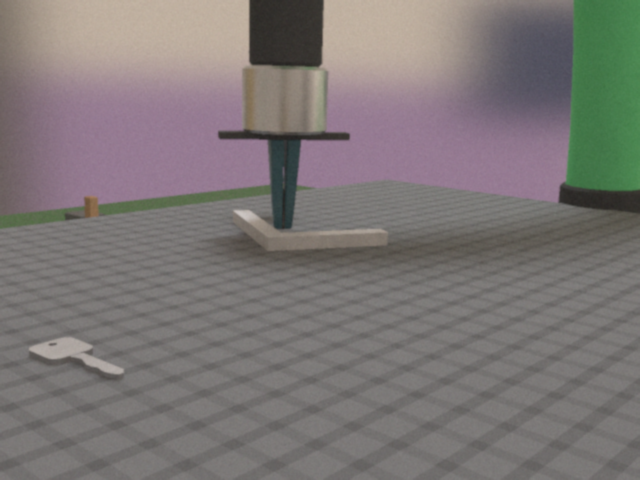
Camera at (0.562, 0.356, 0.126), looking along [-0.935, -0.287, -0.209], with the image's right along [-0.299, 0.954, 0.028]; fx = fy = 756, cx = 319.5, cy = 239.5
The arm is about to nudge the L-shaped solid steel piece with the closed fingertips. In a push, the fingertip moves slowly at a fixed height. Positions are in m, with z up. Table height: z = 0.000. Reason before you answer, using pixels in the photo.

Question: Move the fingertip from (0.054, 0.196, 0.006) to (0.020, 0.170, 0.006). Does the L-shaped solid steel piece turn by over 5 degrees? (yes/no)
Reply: Center of mass: (288, 232)
Path: (314, 248) to (296, 236)
Looking along the push, its line passes 0.001 m right of the center of mass.
That leaves almost no lever to turn it.
Answer: no
